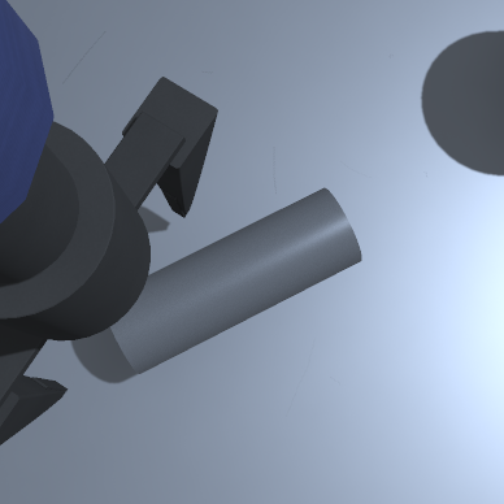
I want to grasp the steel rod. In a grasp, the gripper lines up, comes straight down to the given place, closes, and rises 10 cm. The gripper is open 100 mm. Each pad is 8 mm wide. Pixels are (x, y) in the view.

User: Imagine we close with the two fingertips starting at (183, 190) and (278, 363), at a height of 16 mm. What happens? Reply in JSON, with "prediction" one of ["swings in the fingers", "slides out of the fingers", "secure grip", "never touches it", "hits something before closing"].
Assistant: {"prediction": "secure grip"}
